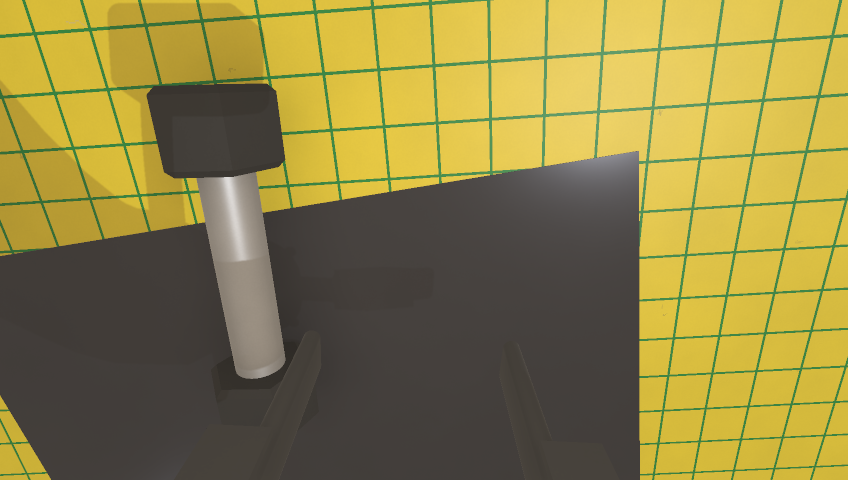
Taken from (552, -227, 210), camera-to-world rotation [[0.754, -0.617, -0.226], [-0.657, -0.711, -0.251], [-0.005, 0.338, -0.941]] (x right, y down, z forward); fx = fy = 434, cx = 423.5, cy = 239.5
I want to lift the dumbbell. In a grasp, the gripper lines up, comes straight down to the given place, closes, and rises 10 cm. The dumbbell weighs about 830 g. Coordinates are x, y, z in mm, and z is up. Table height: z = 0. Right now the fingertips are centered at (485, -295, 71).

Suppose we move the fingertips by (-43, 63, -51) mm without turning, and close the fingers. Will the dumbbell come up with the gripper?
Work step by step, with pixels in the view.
Open fingertips: (187, 251) and (329, 259)
Their height above the table: 20 mm
Way in: clear.
The fingers overlap it by 15 mm from their tips.
Width at the pads: 24 mm
Once gripped, the pads press on it head-on.
Weight: about 830 g
Center of mass: (244, 274), 9 mm horizontally from the middle of where it's gripped
The pads can hold that.
Answer: Yes.

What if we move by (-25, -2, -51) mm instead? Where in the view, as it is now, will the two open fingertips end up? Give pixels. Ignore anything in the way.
(313, 320) and (447, 327)

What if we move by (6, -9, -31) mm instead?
(362, 314) and (512, 322)

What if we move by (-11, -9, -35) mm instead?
(336, 332) and (482, 340)

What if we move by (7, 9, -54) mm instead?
(343, 265) and (482, 273)

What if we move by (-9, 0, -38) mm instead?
(326, 313) and (471, 320)

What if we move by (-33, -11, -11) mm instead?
(290, 395) and (449, 403)

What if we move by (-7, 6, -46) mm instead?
(325, 293) and (466, 300)

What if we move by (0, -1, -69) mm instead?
(352, 274) and (480, 281)
